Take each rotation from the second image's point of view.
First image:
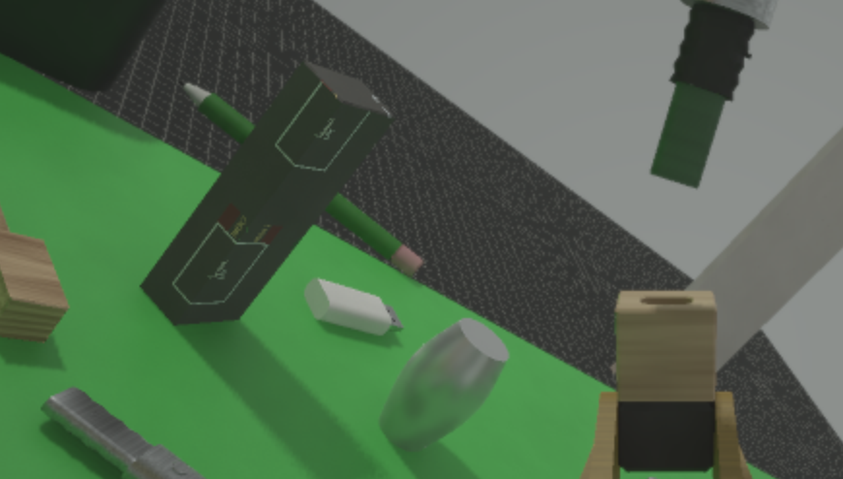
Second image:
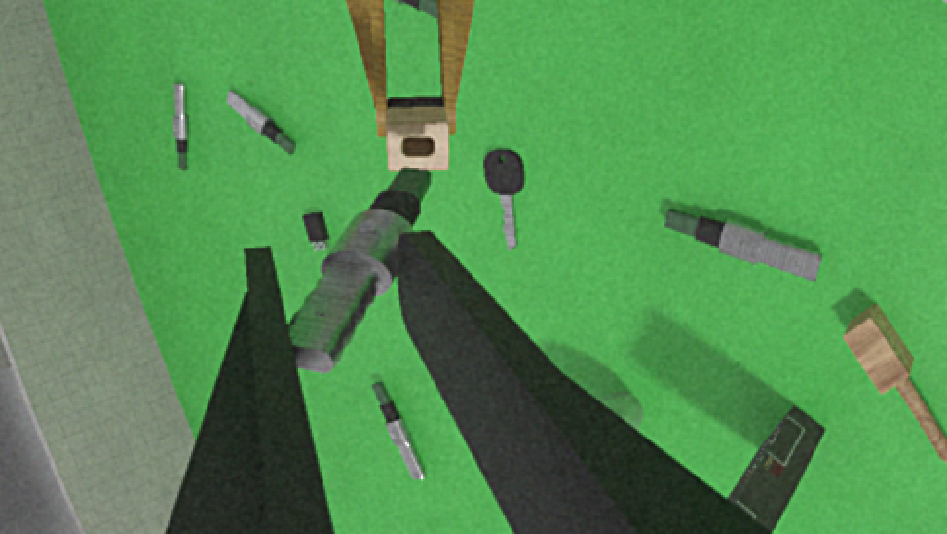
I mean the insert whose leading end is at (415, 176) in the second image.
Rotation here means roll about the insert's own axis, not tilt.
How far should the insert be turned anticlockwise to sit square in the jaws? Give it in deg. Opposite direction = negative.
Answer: -4
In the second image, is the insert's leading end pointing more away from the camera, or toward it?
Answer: away
